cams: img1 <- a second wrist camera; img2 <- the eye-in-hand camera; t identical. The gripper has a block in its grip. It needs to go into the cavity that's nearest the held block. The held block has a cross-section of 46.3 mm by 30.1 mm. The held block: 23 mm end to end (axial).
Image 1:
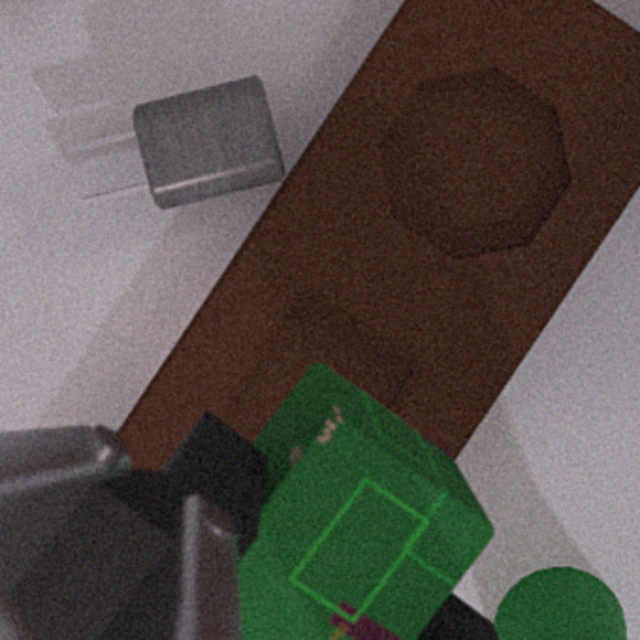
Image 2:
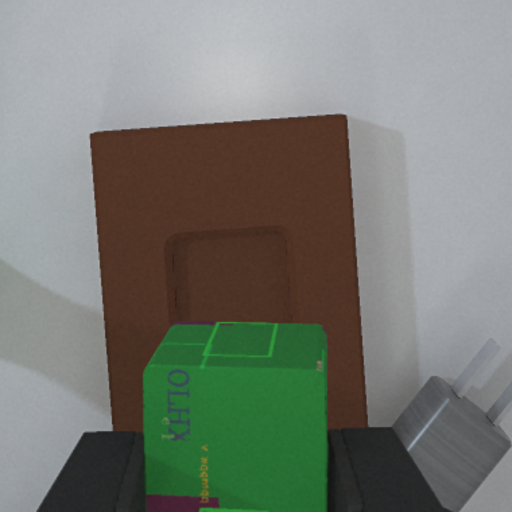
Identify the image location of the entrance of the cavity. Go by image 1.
[306, 415]

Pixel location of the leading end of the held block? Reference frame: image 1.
[303, 520]

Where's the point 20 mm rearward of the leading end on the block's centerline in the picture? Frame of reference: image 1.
[316, 589]

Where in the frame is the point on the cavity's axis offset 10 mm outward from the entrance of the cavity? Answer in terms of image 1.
[306, 430]

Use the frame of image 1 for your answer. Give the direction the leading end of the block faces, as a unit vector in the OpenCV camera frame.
[-0.11, -0.09, 0.99]

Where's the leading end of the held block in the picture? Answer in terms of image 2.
[249, 440]

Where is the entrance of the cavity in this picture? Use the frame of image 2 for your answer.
[234, 322]

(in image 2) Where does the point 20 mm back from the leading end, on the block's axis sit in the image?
[237, 495]

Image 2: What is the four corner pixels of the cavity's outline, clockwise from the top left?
[170, 240], [285, 231], [298, 404], [183, 413]

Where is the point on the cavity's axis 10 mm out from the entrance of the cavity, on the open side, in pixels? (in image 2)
[234, 334]

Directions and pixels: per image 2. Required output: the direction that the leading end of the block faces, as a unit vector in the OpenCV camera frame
[0.11, -0.05, 0.99]

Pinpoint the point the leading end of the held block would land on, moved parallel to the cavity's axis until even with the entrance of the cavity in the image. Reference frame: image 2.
[244, 335]

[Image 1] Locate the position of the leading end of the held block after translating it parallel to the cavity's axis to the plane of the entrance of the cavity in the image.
[305, 397]

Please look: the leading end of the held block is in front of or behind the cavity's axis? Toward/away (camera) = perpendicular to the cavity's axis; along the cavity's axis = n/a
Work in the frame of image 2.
behind

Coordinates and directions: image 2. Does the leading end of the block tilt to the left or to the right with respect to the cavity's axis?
right

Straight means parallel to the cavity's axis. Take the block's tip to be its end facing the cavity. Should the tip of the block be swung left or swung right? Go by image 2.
It should be swung left.

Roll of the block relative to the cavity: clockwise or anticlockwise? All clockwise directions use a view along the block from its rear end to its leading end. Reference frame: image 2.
clockwise

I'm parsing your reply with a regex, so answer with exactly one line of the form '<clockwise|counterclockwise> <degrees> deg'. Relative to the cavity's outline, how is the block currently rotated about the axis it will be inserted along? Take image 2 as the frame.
clockwise 3 deg

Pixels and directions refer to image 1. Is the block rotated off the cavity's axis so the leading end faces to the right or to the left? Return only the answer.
left

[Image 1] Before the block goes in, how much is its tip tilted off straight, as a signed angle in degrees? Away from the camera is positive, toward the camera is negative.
-3°

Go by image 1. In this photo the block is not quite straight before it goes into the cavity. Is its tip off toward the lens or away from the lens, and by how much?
Toward the lens, 3°
